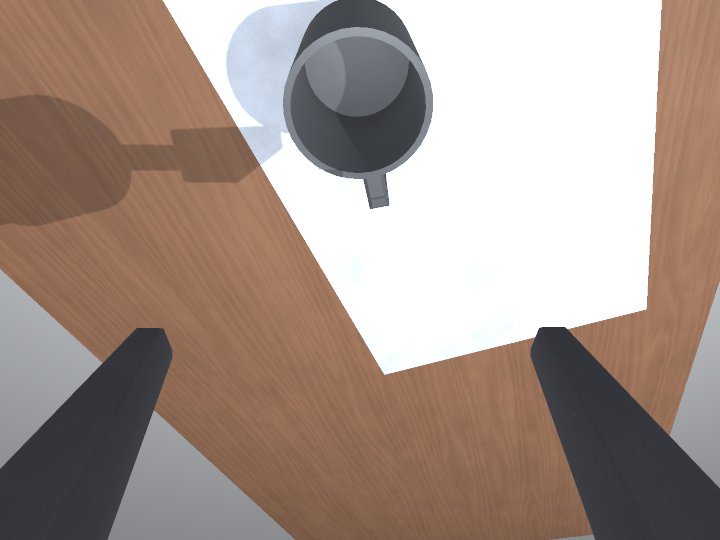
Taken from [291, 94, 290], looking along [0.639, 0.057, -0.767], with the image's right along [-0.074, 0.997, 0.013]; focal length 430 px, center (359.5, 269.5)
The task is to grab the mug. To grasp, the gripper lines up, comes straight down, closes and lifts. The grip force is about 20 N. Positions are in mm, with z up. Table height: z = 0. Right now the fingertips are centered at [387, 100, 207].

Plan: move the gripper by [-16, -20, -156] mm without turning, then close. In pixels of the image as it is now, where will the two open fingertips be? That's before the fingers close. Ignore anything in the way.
[219, 98] and [416, 99]

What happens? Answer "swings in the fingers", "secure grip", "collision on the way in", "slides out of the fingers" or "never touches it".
collision on the way in
